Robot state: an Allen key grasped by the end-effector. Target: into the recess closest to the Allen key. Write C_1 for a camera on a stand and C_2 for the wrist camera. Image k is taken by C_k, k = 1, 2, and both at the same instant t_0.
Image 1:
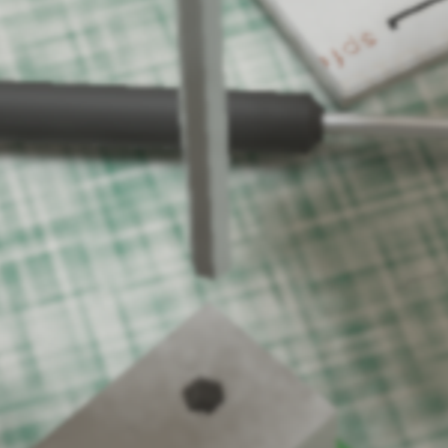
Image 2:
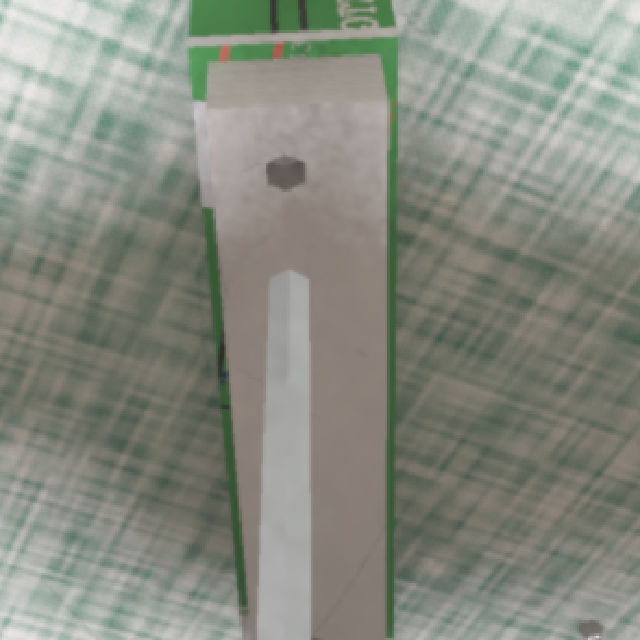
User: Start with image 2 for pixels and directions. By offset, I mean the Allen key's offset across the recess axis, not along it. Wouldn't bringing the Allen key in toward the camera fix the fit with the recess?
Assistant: No

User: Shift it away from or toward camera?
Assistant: Away

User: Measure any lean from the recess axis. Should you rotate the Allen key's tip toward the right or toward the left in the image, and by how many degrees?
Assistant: Toward the left, 2°

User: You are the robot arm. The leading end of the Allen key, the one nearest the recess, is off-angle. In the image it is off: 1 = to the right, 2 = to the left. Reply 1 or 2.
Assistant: 1
